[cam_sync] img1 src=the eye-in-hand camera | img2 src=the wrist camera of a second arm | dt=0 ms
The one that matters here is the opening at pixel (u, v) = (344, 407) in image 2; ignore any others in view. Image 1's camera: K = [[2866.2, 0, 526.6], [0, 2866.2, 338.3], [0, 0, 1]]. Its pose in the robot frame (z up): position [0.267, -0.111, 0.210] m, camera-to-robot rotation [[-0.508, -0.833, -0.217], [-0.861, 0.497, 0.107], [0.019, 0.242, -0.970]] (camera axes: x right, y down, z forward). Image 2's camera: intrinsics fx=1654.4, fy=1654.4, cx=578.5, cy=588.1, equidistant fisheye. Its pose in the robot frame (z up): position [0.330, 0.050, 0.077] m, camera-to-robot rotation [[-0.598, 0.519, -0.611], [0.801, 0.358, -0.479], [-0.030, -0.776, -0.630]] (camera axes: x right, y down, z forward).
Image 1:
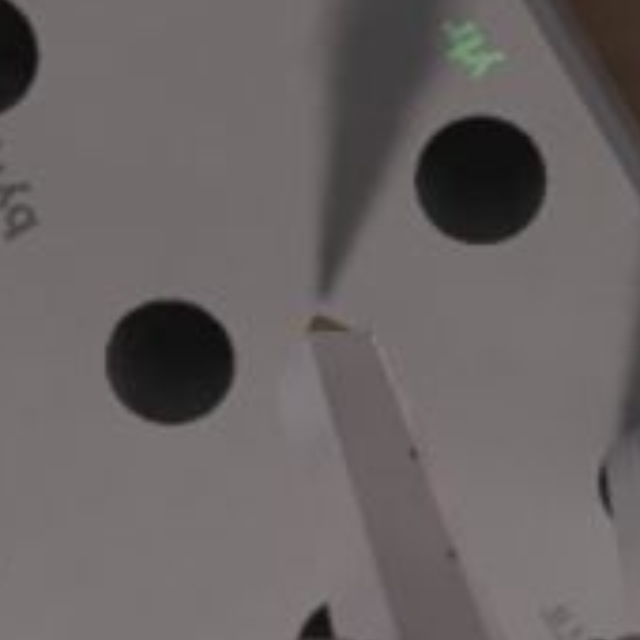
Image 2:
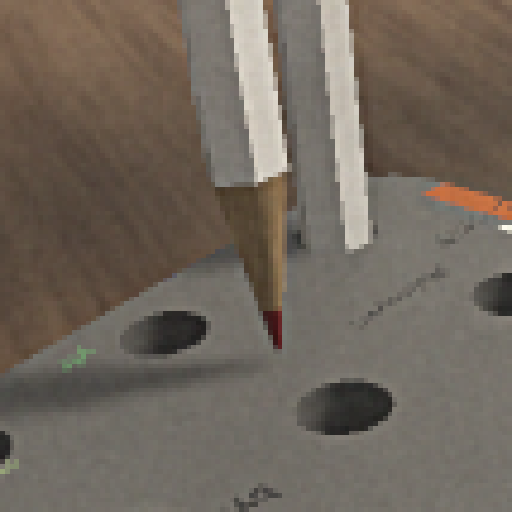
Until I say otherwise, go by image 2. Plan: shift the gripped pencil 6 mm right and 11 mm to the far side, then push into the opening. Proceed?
Not yet. That move goes the wrong way. Swing the gripped pencil's rear end 7 degrees to the near side, pivoting on its leading end. Move the gripped pencil 6 mm right and 11 mm to the near side. Then push it straight in.
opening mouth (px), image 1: (170, 362)
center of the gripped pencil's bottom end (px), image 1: (318, 319)
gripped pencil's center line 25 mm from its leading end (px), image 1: (343, 398)
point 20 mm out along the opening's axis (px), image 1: (143, 429)
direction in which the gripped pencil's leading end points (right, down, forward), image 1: [-0.14, -0.23, 0.96]
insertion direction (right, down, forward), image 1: [-0.02, -0.24, 0.97]
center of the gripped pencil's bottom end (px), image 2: (278, 349)
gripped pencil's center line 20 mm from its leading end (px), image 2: (249, 179)
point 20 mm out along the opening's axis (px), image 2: (322, 239)
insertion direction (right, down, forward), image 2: [0.03, 0.78, 0.63]
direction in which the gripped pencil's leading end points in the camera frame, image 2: [0.08, 0.84, 0.54]
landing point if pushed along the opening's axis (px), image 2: (280, 362)
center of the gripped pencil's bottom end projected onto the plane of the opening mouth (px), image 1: (319, 314)

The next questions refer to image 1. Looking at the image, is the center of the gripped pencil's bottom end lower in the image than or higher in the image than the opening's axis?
higher

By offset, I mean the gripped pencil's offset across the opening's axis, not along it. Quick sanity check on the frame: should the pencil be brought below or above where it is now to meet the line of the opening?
Below
